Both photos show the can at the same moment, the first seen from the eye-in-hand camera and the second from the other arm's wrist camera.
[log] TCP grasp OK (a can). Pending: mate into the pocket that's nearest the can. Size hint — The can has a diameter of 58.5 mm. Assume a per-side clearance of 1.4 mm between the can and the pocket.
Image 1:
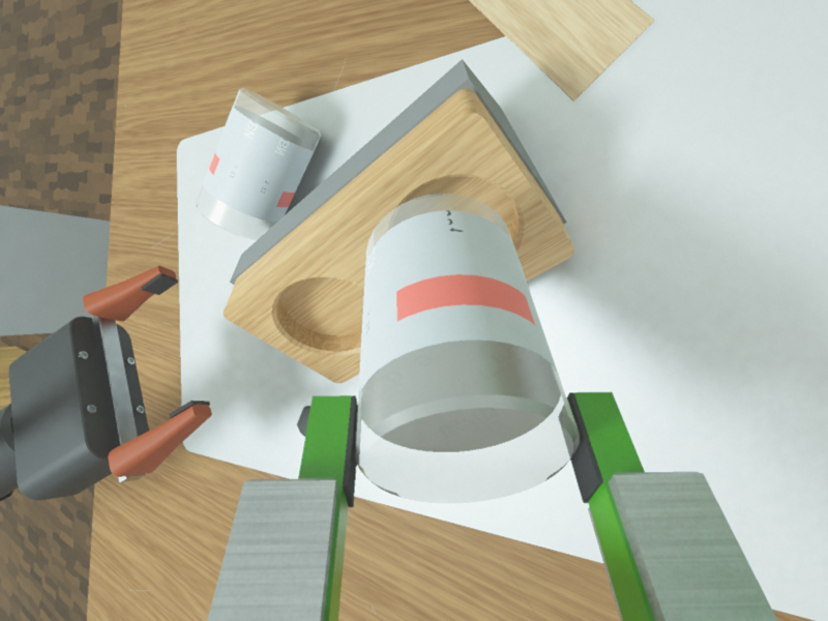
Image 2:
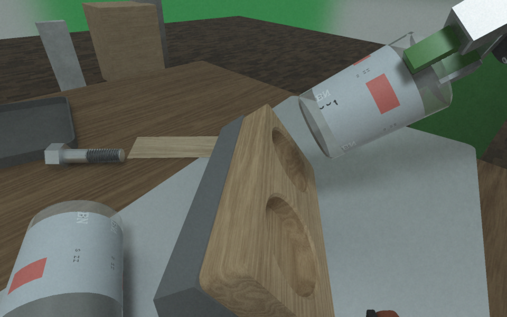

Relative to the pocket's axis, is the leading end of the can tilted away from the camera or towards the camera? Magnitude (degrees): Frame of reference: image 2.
1 deg towards
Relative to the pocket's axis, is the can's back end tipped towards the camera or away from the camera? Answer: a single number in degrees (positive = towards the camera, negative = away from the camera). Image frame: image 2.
-1
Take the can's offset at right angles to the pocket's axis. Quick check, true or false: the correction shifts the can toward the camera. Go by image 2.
False
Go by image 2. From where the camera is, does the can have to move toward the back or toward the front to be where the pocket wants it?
back
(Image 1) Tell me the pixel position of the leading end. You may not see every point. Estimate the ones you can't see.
(438, 255)
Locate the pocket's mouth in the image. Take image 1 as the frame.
(455, 237)
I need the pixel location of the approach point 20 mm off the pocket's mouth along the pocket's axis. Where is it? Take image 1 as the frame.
(459, 263)
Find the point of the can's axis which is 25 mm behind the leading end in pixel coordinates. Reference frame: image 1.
(444, 297)
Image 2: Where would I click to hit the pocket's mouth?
(291, 159)
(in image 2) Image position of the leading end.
(314, 128)
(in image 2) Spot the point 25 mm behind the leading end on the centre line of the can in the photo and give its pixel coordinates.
(343, 113)
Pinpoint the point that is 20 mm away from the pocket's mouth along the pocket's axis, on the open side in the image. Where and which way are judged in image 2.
(312, 149)
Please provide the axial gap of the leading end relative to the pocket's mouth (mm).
31.3
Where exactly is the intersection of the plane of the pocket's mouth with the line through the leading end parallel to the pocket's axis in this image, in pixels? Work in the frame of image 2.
(281, 145)
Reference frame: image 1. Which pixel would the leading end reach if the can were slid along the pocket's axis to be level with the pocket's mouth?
(434, 213)
